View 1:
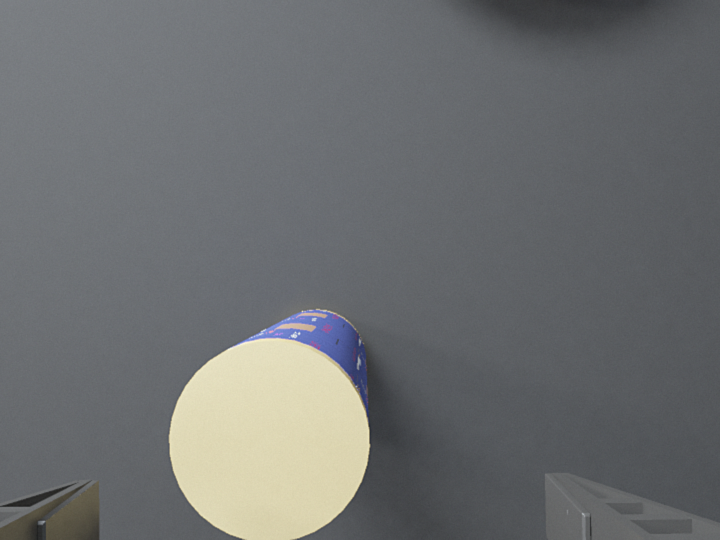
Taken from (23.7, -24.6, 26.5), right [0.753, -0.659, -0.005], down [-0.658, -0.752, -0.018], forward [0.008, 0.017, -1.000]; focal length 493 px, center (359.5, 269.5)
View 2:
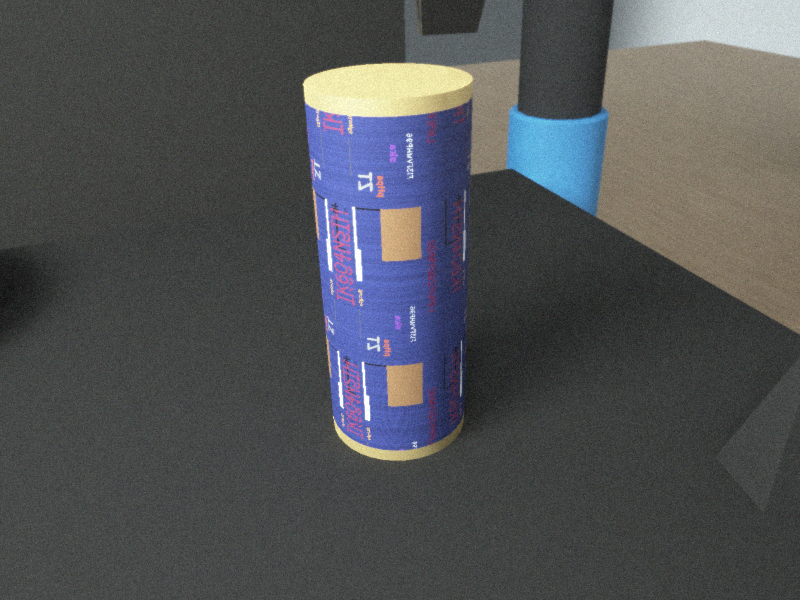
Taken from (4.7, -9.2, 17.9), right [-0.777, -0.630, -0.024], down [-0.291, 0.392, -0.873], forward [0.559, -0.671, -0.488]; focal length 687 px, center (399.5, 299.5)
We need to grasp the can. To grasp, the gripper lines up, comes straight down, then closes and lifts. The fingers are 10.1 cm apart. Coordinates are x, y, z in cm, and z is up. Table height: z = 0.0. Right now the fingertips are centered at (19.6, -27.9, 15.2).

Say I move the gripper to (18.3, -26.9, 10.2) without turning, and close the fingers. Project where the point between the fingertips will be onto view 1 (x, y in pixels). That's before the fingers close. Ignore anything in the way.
(286, 441)

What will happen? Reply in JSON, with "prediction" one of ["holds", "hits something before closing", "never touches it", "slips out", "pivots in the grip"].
{"prediction": "holds"}
